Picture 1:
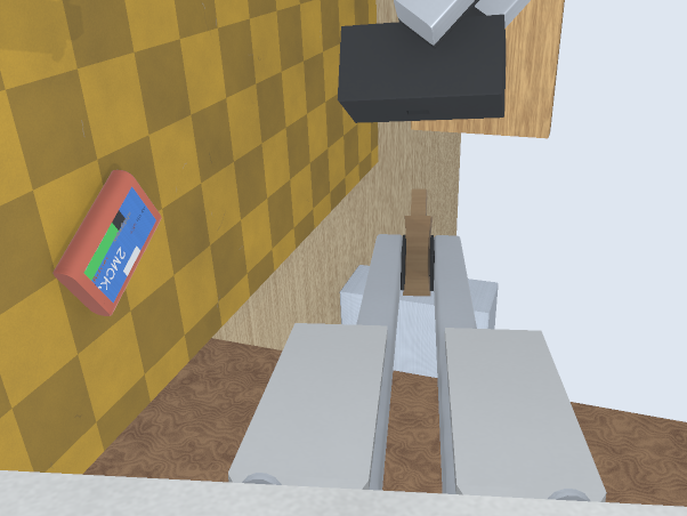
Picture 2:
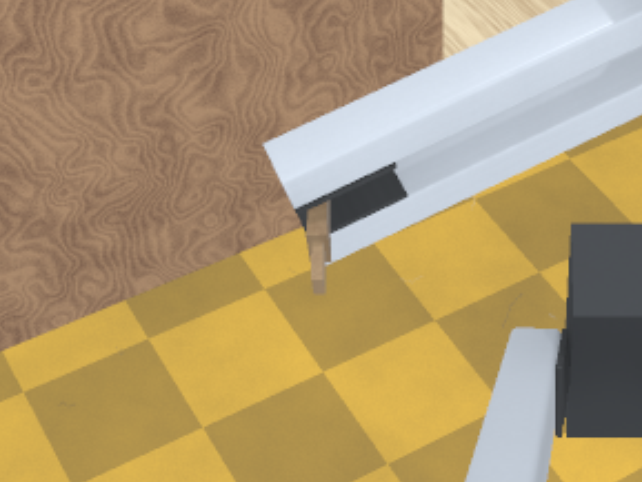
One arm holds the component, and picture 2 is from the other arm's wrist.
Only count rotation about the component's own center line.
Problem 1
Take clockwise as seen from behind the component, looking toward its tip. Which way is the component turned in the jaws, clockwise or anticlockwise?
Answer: anticlockwise

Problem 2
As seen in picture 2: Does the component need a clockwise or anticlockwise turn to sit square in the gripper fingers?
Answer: anticlockwise

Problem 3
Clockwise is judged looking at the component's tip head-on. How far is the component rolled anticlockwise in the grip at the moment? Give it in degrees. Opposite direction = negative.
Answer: -11
